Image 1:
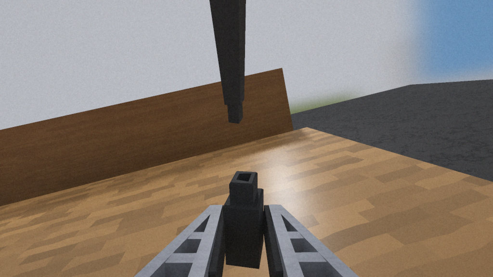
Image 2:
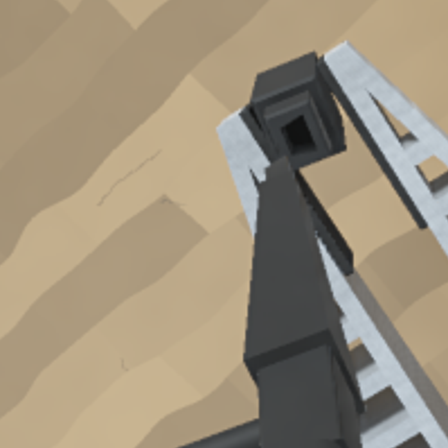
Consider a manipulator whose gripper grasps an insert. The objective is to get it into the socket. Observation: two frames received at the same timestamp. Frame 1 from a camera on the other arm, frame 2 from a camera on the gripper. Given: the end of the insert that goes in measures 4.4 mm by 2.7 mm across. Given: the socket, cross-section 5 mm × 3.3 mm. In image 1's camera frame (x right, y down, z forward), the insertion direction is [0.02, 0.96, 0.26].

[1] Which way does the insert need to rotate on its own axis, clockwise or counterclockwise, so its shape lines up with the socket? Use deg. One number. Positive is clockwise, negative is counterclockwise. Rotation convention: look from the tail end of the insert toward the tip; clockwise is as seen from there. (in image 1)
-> -1
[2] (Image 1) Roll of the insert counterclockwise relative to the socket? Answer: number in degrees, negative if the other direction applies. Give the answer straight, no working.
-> -1
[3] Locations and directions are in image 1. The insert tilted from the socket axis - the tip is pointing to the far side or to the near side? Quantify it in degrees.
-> Far side, 9°
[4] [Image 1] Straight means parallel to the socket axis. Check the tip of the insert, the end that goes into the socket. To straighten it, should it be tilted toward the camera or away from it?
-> Toward the camera
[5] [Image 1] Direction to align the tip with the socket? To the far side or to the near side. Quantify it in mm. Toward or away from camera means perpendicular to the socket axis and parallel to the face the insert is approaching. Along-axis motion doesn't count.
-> 0 mm
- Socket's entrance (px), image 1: (243, 176)
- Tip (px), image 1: (235, 120)
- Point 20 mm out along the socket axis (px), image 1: (241, 99)
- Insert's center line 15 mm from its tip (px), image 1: (231, 55)
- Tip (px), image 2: (281, 175)
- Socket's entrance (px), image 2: (298, 137)
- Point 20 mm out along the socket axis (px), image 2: (295, 184)
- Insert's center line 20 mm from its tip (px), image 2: (292, 265)
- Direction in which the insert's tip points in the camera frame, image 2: [-0.11, -0.44, 0.89]
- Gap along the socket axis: 15 mm
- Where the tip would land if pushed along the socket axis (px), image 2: (285, 141)
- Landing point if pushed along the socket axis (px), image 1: (237, 176)
